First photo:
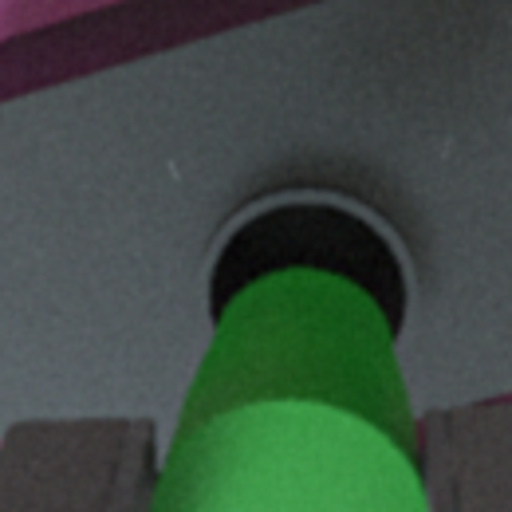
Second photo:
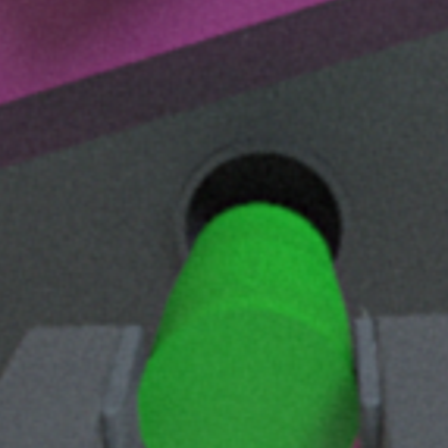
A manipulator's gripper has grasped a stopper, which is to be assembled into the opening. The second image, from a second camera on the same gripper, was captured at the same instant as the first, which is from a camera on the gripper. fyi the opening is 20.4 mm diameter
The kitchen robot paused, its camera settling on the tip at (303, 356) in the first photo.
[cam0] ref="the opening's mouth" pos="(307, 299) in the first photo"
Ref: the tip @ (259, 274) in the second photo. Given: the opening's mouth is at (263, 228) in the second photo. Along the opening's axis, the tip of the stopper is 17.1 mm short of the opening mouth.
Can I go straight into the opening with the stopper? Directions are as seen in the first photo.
Yes. It's lined up and straight, so push it straight in.
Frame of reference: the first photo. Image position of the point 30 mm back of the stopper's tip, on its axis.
(293, 483)
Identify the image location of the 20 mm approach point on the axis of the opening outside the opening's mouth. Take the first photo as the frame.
(302, 366)
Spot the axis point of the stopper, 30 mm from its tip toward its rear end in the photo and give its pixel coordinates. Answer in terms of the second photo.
(251, 374)
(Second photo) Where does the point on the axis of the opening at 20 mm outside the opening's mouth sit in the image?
(259, 282)
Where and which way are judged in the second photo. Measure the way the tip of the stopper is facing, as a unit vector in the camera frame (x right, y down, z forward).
[-0.01, -0.41, 0.91]
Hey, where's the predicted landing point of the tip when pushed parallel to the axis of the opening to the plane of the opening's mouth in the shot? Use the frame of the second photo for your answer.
(263, 228)
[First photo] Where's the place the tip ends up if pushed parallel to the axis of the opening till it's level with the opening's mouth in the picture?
(307, 299)
